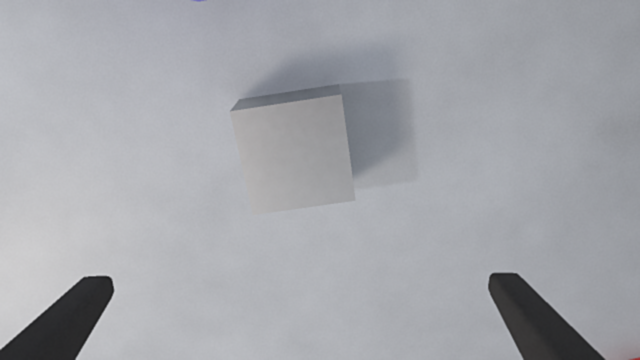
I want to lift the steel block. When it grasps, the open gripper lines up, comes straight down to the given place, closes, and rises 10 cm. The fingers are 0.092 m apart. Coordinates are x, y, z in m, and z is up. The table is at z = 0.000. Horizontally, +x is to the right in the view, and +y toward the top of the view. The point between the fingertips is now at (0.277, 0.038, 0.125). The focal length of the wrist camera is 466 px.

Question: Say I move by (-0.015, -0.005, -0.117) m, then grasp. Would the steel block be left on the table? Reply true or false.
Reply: false

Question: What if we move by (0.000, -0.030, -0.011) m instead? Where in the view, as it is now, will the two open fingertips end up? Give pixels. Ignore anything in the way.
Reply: (145, 350) and (462, 347)

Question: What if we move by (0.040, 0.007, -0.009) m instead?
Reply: (279, 240) and (634, 237)
